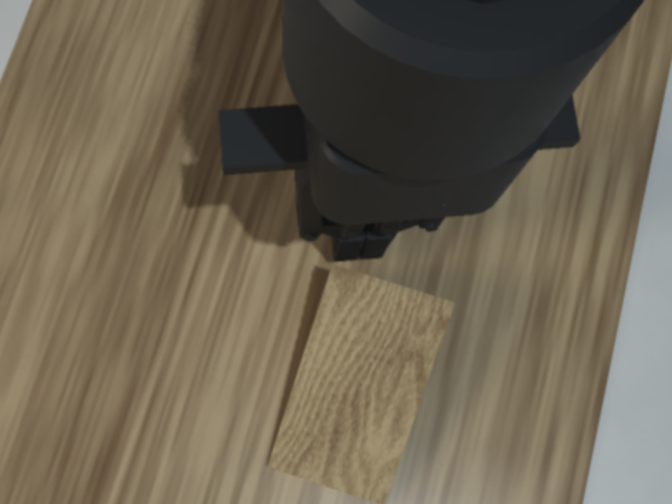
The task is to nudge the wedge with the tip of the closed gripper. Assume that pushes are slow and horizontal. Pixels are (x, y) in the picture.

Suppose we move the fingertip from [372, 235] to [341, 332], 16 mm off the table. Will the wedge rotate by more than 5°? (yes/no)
yes
